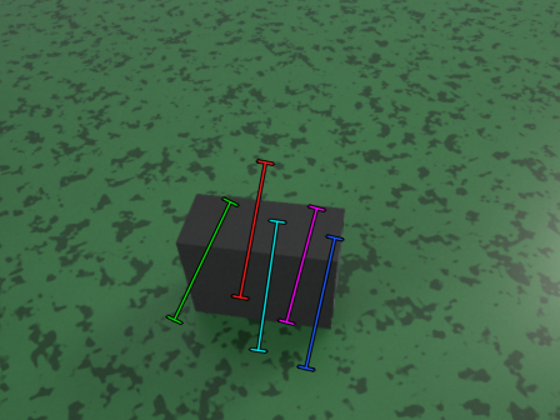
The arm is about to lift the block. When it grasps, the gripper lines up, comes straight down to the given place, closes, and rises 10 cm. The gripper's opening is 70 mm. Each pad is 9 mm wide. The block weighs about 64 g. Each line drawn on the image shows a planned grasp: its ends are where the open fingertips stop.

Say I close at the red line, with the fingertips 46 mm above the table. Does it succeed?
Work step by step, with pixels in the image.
Open fingertips: (240, 297) and (265, 162)
Way in: clear.
Between the pads: nothing. They close 3 mm short of it.
Answer: No.
